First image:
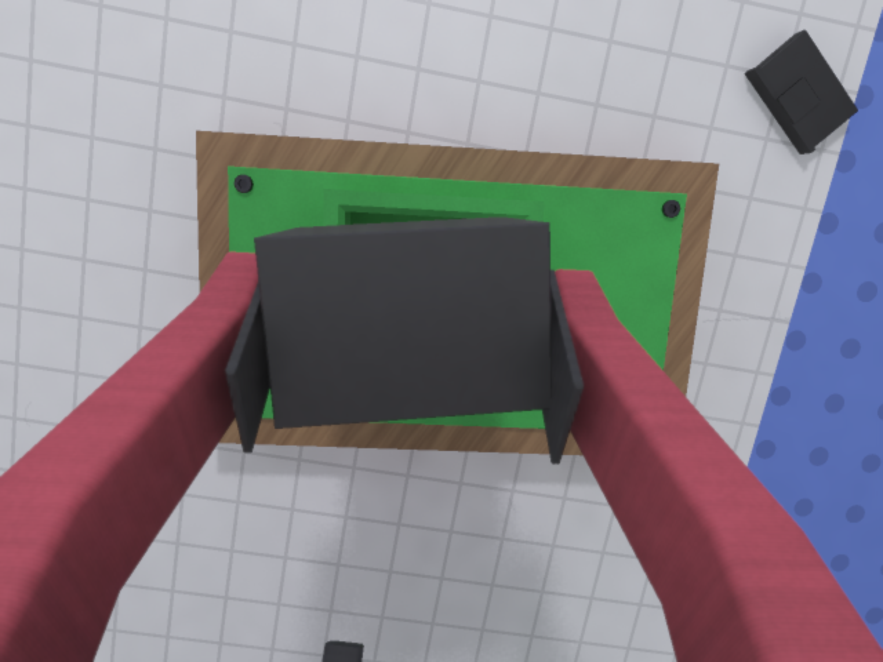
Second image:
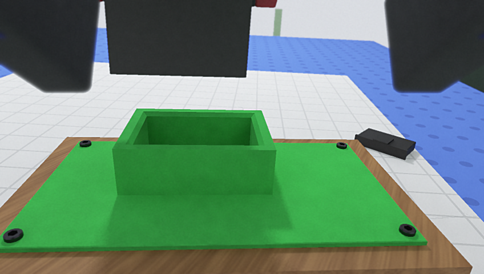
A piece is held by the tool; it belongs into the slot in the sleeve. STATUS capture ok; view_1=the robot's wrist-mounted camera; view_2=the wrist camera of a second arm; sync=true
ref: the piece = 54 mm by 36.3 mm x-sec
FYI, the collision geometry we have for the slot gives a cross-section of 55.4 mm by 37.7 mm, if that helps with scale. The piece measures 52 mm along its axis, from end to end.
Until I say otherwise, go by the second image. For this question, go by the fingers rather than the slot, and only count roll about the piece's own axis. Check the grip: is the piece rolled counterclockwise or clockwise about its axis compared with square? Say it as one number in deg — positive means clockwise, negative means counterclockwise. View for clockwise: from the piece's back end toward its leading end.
-6
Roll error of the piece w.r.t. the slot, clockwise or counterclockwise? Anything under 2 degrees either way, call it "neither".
Counterclockwise
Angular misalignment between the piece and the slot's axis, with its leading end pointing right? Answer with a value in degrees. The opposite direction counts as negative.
-2
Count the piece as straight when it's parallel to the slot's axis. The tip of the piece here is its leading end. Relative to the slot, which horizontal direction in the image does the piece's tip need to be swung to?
Right
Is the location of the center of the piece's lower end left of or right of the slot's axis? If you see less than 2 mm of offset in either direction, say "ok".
Left
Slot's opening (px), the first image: (431, 277)
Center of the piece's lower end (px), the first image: (404, 290)
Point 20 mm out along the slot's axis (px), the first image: (433, 285)
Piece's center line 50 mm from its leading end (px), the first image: (409, 325)
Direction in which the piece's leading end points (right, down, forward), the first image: [-0.08, -0.20, 0.98]
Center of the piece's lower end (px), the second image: (179, 66)
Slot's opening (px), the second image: (198, 126)
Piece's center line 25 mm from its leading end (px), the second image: (179, 7)
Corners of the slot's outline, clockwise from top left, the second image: (146, 112), (251, 114), (259, 143), (131, 142)
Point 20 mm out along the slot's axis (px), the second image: (197, 86)
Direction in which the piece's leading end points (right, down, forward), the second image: [-0.07, 0.92, 0.39]
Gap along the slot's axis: 0.0291 m
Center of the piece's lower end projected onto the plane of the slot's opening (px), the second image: (181, 126)
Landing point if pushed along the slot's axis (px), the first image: (405, 277)
